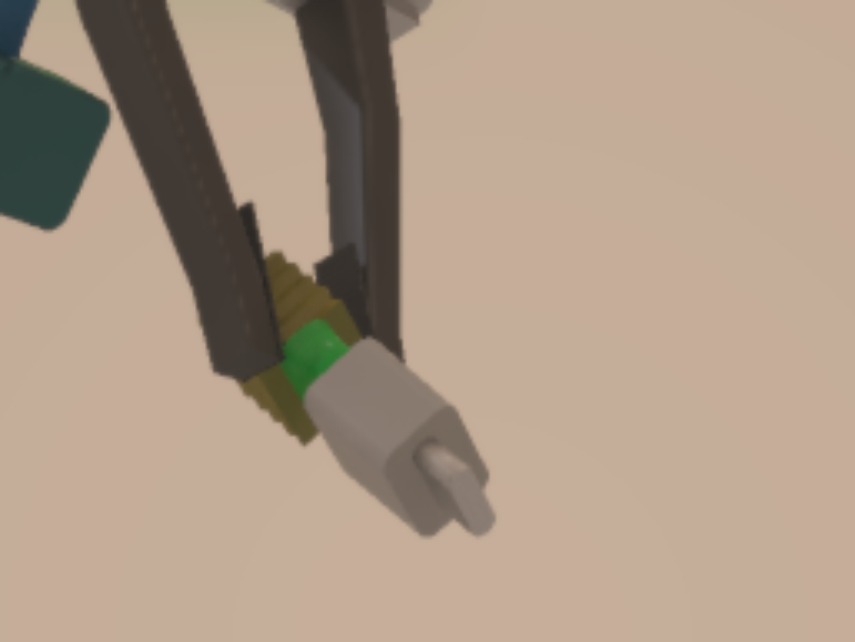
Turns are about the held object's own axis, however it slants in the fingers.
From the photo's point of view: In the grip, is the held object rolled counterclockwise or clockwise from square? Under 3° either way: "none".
clockwise
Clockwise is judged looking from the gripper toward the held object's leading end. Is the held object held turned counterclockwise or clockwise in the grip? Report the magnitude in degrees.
27° counterclockwise
